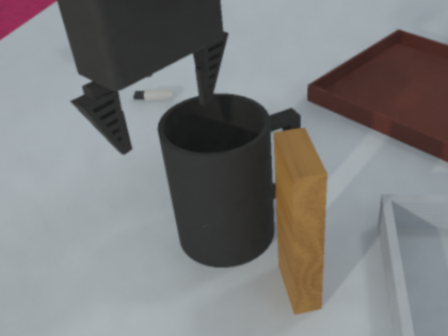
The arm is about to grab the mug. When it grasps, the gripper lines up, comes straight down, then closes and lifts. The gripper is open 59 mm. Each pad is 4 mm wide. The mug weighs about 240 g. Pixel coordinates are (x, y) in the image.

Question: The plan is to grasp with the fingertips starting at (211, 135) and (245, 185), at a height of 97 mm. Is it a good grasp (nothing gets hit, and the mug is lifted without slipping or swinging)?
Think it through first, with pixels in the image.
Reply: Way in: clear.
The fingers overlap it by 7 mm from their tips.
Width at the pads: 3 mm
Once gripped, the pads press on it head-on.
Weight: about 240 g
Center of mass: (229, 185), 38 mm horizontally from the middle of where it's gripped
The pads can hold that.
Answer: Yes
